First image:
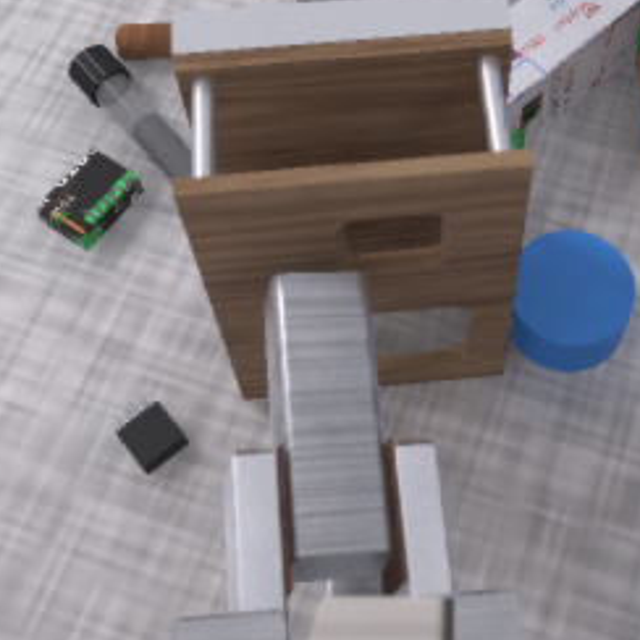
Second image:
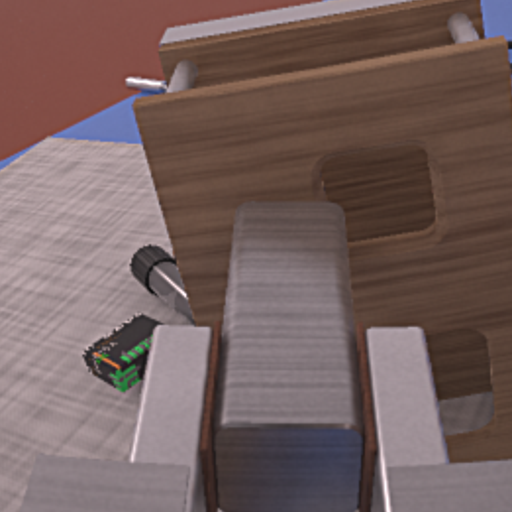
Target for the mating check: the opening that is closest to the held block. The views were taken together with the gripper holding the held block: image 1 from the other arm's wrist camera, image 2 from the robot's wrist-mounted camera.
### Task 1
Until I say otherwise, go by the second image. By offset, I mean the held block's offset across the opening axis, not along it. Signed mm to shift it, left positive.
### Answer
-18.2 mm

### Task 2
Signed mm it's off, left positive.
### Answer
18.2 mm

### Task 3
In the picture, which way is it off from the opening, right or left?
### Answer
left

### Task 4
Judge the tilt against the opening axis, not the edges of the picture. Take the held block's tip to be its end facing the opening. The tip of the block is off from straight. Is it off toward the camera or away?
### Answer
toward

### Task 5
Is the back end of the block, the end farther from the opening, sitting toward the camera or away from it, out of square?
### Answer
Away from it

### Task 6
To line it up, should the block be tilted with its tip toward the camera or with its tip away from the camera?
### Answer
Tilt it 2° with its tip away from the camera.

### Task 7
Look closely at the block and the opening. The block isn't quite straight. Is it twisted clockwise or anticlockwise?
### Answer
clockwise

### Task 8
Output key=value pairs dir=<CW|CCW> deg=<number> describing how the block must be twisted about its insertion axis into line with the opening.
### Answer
dir=CCW deg=11

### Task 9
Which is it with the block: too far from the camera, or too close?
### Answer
Too far from the camera, 4.0 mm.
